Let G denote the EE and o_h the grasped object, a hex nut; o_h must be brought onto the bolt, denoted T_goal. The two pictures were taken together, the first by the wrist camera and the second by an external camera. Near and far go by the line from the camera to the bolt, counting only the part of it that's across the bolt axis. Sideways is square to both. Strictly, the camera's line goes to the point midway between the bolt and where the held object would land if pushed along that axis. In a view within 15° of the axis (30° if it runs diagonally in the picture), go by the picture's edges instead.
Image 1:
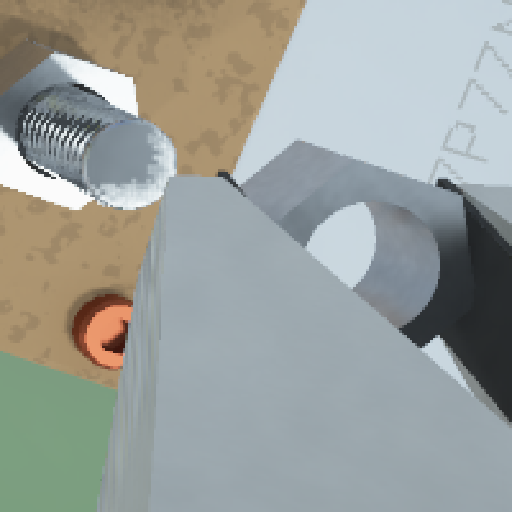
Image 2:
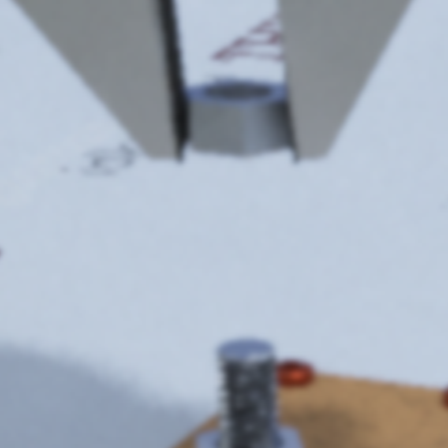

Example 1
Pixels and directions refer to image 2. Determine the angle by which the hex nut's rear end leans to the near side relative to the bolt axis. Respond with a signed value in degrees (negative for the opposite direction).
-2
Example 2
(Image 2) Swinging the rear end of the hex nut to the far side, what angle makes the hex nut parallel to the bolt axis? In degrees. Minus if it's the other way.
-2
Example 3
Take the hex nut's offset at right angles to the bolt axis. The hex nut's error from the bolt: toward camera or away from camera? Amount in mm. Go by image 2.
Away from camera, 1 mm.
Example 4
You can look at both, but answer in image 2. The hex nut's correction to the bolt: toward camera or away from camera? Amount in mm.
Toward camera, 1 mm.
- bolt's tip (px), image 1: (131, 165)
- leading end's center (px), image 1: (309, 242)
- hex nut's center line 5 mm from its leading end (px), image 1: (353, 261)
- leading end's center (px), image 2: (239, 144)
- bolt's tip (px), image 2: (245, 347)
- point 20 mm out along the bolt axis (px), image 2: (239, 196)
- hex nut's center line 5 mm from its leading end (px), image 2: (238, 105)
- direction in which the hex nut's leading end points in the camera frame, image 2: [0.03, 0.98, 0.18]
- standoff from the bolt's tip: 26 mm
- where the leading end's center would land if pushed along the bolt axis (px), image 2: (246, 344)
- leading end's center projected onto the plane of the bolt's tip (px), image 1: (132, 151)
